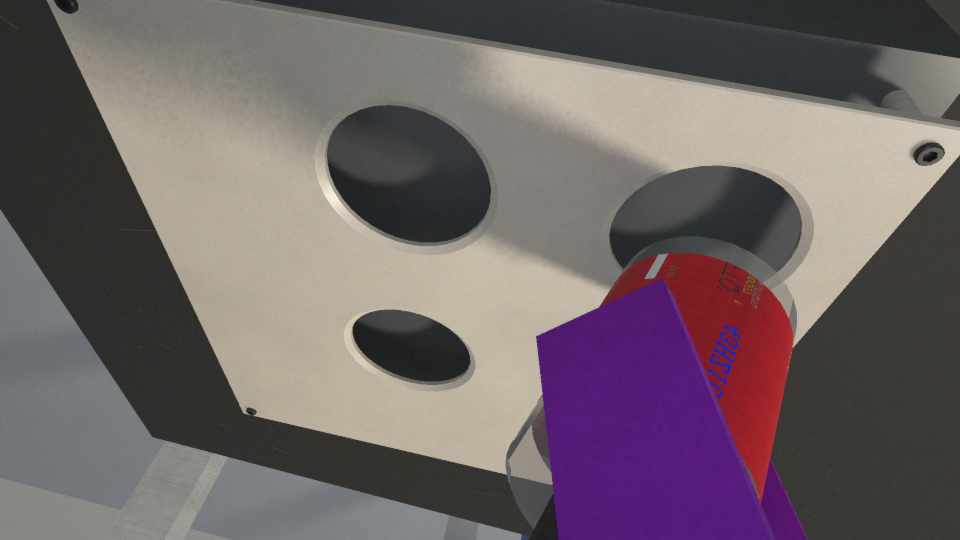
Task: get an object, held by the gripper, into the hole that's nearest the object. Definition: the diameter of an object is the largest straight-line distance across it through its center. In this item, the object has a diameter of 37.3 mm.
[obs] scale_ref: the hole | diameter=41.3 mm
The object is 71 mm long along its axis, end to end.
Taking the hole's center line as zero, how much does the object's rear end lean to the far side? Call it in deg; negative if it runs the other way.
-14
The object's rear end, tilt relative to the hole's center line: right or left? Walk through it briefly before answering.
Leading end at (702, 305)
10 mm back along its center line: (690, 332)
If it were straight, that would be at (706, 341)
The difference has a component of 14.0 px left
At about 5.1 px/mm, that's 14.0 / 5.1 = 2.7 mm
Its rear end leans asin(2.7 / 10) = 16° that way, so its leading end points right
So: left
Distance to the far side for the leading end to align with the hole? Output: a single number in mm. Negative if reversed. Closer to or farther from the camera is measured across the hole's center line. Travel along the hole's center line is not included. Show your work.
Leading end at (702, 305), hole at (700, 244)
Gap along the axis ≈ 12.8 mm
Pushed straight in, it lands at (698, 265)
Its miss has a component of 20.6 px to the far side
Scale that way ≈ 3.08 px/mm
Offset = 20.6 / 3.08 = 6.7 mm
So: -6.7
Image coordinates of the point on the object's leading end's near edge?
(700, 240)
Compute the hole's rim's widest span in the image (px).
194 px
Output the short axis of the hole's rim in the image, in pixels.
133 px
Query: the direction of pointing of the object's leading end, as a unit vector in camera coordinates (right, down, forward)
[0.52, -0.52, 0.68]
